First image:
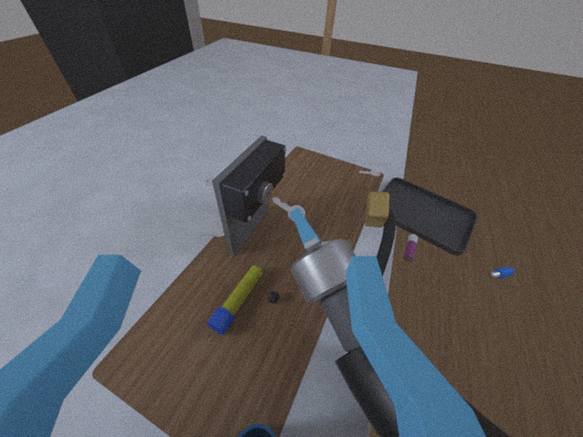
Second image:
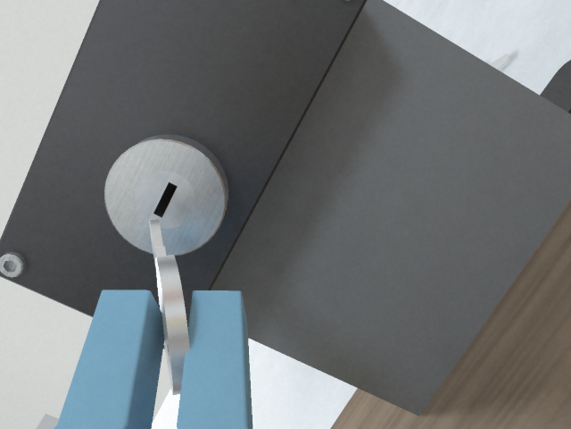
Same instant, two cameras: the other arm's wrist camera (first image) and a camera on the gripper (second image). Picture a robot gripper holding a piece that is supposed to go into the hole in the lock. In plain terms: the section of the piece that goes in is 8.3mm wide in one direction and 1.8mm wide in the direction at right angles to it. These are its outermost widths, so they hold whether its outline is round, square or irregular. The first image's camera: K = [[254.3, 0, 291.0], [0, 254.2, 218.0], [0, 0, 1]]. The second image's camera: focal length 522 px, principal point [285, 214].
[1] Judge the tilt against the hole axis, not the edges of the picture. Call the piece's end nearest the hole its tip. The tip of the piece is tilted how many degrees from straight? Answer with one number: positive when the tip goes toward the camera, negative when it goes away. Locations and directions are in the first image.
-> +13°
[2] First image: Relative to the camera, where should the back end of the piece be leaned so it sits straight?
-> Toward the camera
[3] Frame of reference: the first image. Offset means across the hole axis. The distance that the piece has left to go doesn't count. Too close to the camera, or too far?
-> Too close.
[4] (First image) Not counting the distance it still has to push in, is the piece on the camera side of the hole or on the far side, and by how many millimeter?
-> On the camera side, 2 mm.
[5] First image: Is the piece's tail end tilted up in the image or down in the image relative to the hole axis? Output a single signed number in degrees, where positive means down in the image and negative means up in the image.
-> 14
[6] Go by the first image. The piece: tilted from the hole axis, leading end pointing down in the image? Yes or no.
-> No
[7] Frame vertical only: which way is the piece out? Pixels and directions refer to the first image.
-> Toward the bottom
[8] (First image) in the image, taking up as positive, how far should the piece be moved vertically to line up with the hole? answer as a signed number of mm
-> +3 mm
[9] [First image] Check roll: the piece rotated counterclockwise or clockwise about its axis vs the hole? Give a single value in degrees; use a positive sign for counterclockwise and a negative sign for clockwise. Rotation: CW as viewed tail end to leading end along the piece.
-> 29
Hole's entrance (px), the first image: [267, 194]
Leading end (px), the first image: [273, 198]
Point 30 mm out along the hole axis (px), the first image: [288, 201]
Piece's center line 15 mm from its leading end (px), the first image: [282, 204]
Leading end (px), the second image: [153, 223]
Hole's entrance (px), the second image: [165, 200]
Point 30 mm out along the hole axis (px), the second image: [135, 241]
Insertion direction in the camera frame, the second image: [-0.04, -0.28, 0.96]
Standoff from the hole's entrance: 9 mm
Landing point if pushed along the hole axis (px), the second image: [161, 212]
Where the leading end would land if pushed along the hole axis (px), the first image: [266, 195]
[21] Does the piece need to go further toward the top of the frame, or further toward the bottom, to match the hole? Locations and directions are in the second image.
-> Further toward the top
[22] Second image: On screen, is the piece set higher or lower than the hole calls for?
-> lower
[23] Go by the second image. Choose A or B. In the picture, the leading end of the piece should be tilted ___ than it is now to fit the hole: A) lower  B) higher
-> A
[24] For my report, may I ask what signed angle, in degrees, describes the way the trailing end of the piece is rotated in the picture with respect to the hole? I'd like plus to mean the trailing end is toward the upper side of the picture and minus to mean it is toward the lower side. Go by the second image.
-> -10°
